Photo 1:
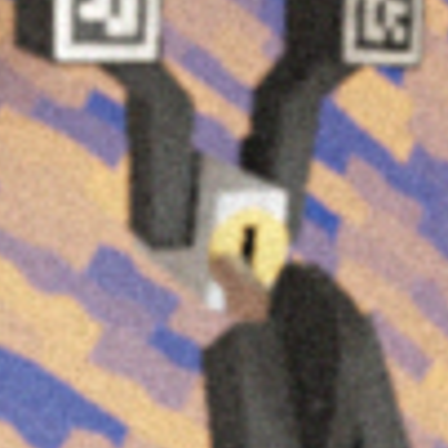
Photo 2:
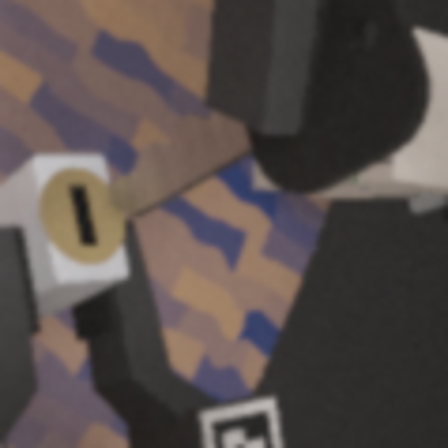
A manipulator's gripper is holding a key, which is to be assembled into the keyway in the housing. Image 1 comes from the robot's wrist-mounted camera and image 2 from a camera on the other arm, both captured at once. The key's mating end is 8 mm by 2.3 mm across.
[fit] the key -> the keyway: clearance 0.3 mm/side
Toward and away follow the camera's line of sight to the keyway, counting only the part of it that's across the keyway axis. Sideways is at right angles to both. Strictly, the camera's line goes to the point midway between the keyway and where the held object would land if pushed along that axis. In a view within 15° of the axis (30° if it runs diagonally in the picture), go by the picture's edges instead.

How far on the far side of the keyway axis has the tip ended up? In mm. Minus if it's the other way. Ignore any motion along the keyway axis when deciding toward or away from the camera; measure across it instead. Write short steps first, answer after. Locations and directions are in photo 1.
Photo 1: tip at [218, 269], keyway at [247, 251]
Photo 2: tip at [114, 197], keyway at [83, 215]
Let g be the gap along the axis, d the offset away from photo 1's camera, and s the offset downward in photo 1
s ≈ 4.6 mm
In photo 1 it looks -2.5 mm out along the axis: 0.57 g + 0.82 d - 0.02 s = -2.5
In photo 2 it looks 5.1 mm out along the axis: 0.61 g - 0.44 d + 0.66 s = 5.1
Solving: g = 0.8 mm, d = -3.5 mm
=> -3.5
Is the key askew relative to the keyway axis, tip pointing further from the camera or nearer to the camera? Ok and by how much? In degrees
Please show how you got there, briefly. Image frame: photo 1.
Tip at [218, 269]
30 mm back along its center line: [286, 351]
If it were straight, that would be at [322, 345]
The difference has a component of 25.1 px nearer to the camera
At about 5.96 px/mm, that's 25.1 / 5.96 = 4.2 mm
Its tail end leans asin(4.2 / 30) = 8° that way, so its tip points further from the camera
=> Further, 8°
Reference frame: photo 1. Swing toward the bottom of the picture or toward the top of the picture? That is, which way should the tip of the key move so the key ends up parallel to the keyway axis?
Down
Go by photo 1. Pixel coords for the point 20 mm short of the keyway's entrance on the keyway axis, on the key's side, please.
[315, 297]
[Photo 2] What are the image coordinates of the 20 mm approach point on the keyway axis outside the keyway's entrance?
[166, 156]
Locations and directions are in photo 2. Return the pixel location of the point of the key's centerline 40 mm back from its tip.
[338, 56]
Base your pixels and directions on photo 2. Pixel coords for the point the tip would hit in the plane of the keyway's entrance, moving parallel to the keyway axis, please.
[111, 199]
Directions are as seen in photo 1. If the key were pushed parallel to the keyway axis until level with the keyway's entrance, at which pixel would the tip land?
[215, 267]
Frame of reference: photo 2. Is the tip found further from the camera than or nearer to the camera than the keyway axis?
Further
